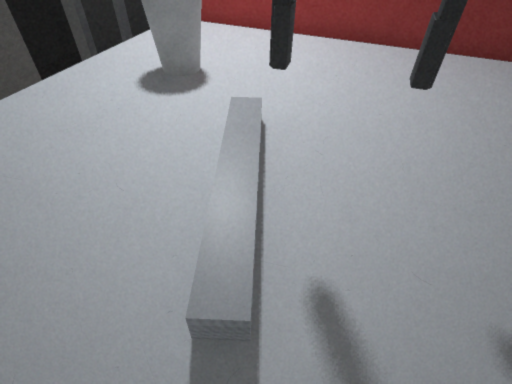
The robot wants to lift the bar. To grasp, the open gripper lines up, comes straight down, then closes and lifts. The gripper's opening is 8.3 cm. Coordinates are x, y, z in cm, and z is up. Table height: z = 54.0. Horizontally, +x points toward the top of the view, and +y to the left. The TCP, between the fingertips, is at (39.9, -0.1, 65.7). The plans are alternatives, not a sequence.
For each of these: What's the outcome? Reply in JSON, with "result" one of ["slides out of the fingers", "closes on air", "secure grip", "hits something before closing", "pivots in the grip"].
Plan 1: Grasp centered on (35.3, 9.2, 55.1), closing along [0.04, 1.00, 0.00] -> {"result": "secure grip"}
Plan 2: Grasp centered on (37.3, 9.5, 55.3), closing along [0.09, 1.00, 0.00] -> {"result": "secure grip"}
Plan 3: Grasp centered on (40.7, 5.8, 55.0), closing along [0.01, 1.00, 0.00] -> {"result": "secure grip"}
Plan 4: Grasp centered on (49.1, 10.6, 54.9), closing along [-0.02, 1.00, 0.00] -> {"result": "hits something before closing"}
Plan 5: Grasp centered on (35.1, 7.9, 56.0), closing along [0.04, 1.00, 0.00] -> {"result": "secure grip"}
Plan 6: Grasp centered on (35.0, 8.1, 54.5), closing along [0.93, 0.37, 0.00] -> {"result": "hits something before closing"}
